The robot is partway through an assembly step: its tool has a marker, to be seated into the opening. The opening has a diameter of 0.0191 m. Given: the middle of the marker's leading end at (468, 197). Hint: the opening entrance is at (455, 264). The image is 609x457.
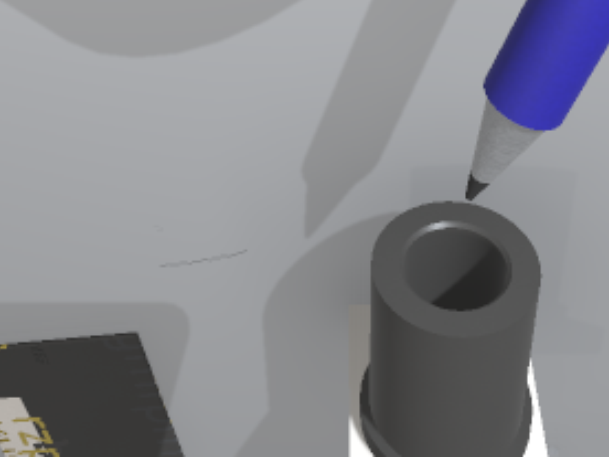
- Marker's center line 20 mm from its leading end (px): (519, 106)
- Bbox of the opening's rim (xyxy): [403, 225, 507, 307]
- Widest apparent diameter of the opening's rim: 105 px
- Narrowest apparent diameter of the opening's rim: 82 px
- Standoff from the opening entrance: 29.3 mm
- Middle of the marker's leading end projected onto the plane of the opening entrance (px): (459, 318)

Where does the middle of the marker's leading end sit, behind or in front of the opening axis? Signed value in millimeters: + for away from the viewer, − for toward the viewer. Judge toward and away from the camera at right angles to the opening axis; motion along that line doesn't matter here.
-11.7

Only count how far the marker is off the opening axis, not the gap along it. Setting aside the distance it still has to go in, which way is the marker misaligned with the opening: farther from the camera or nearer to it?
Nearer

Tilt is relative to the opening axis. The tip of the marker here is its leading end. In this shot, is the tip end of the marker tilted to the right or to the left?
It's tilted to the left.
